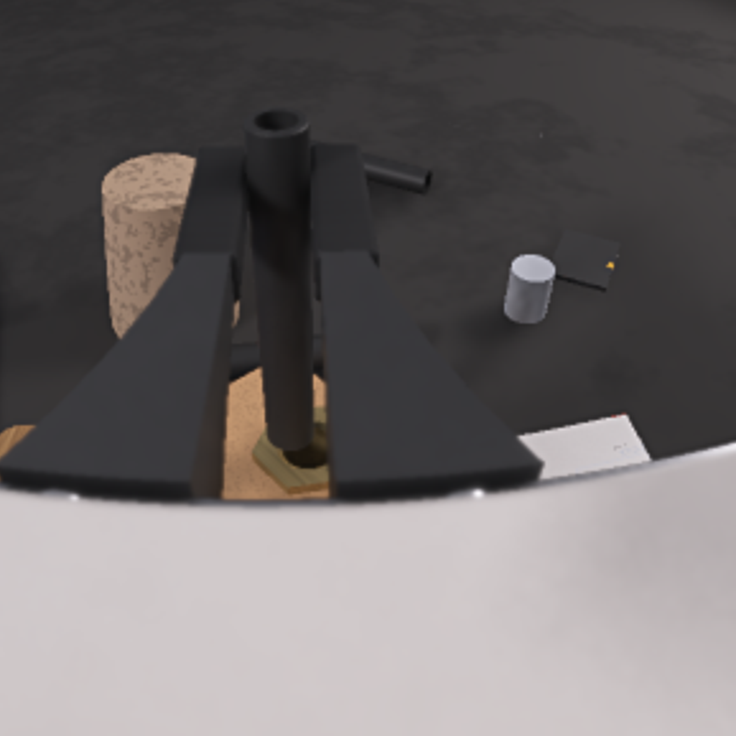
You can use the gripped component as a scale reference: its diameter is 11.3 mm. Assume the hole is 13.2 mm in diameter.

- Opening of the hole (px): [308, 444]
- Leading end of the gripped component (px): [290, 432]
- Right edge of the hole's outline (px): [335, 443]
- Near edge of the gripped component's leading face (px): [291, 451]
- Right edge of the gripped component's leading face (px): [314, 431]
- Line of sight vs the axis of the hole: 38 degrees
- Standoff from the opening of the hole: 5.8 mm
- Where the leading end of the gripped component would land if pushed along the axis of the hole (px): [291, 447]
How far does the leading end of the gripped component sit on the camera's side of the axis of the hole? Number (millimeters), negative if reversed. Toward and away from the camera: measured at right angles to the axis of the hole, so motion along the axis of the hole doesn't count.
+0.6
